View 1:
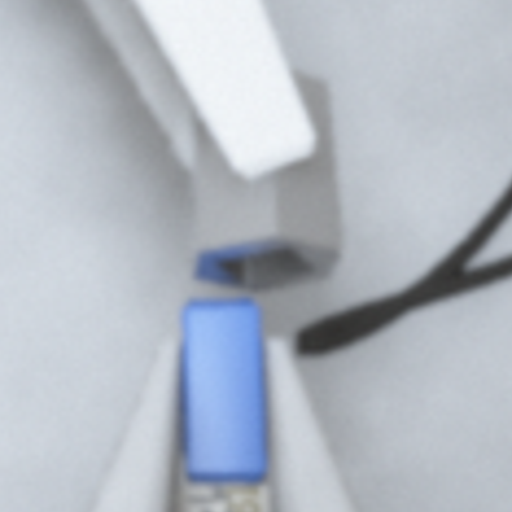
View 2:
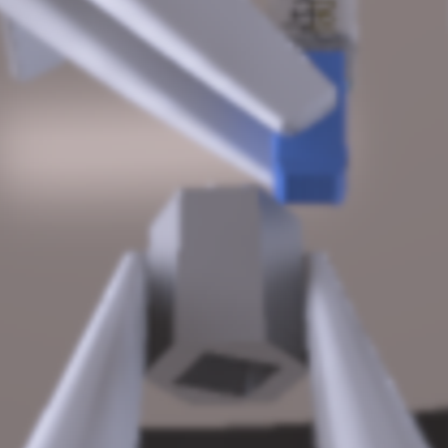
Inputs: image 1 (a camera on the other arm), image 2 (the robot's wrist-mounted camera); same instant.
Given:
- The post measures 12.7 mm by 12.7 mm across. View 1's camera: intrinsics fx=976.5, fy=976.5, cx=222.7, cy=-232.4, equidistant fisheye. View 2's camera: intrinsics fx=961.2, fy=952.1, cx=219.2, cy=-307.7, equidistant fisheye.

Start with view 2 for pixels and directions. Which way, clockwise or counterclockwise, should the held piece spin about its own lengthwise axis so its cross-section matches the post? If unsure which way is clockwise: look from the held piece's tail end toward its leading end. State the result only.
counterclockwise
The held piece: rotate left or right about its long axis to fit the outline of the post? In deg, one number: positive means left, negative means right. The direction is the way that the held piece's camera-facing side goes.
+26
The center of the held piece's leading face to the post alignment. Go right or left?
right
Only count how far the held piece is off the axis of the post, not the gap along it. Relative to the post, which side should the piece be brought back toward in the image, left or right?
Right
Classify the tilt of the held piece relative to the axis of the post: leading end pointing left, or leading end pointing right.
left
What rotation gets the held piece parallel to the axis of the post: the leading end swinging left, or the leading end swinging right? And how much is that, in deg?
right, 4 degrees
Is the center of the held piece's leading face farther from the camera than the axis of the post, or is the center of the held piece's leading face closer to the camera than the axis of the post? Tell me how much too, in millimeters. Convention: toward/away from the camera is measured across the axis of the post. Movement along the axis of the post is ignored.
farther, 7.4 mm
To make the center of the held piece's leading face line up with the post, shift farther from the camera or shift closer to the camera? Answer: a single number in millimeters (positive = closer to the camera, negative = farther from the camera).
+7.4
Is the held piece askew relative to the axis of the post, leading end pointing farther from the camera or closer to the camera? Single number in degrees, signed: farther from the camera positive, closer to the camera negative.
-1
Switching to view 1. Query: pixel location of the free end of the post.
(220, 305)
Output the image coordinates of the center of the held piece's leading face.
(266, 267)
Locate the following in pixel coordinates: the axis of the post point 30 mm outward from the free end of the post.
(215, 149)
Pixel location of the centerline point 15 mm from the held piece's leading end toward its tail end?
(262, 184)
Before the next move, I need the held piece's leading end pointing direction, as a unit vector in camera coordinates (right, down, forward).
[0.02, 0.64, -0.76]
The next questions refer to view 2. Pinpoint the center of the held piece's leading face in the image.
(225, 223)
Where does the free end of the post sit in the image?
(309, 190)
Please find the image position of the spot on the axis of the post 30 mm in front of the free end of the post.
(307, 334)
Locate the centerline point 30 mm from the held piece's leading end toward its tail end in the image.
(226, 367)
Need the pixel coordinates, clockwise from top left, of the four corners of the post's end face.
(279, 170), (341, 171), (339, 208), (279, 207)
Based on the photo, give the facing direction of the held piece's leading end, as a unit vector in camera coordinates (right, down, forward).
[0.00, -0.37, 0.93]
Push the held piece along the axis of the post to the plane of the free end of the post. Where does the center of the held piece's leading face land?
(226, 211)
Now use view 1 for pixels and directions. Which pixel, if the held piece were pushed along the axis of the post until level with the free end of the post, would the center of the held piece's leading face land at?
(266, 282)
